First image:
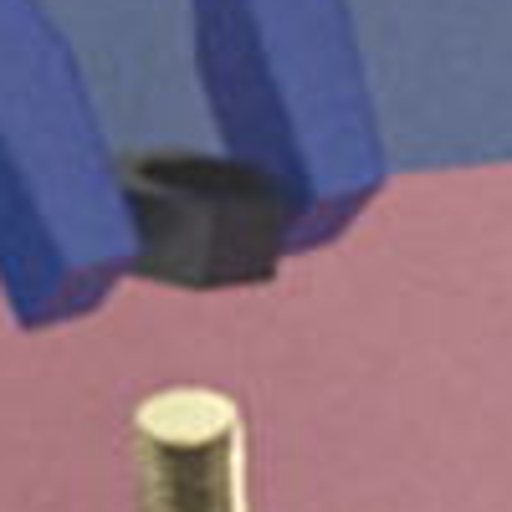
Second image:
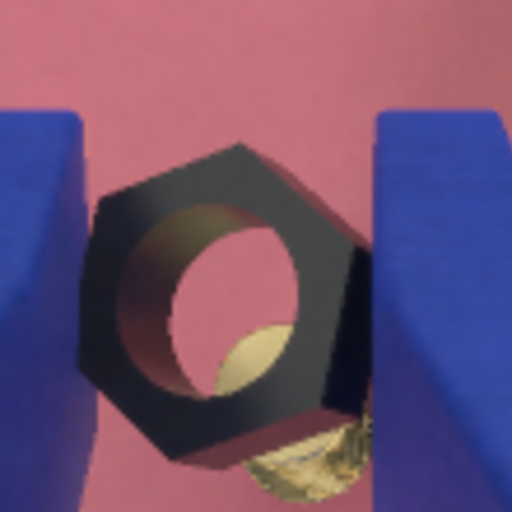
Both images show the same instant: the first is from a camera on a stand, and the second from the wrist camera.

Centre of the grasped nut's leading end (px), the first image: (183, 262)
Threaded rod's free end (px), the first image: (186, 414)
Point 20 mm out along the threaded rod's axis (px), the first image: (175, 181)
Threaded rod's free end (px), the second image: (283, 391)
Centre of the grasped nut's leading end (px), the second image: (255, 318)
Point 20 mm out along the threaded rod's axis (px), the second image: (240, 302)
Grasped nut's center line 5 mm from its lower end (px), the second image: (219, 305)
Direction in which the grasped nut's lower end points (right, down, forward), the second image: [0.28, 0.25, 0.93]
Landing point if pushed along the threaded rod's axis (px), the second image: (283, 377)
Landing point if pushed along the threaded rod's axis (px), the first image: (190, 419)

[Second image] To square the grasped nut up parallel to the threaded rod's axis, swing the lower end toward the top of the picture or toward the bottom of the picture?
Down

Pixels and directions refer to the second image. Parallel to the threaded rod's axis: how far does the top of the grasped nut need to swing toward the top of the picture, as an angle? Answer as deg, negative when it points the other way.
6

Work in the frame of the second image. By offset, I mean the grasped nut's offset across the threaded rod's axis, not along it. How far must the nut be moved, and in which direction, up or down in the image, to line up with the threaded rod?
0.8 mm down

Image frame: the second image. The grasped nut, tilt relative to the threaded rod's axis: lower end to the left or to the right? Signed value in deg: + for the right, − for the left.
13

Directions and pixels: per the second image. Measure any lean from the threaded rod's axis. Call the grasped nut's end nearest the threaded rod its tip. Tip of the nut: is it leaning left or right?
Right.

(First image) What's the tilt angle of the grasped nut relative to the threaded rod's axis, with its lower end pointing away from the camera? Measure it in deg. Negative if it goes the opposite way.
-10
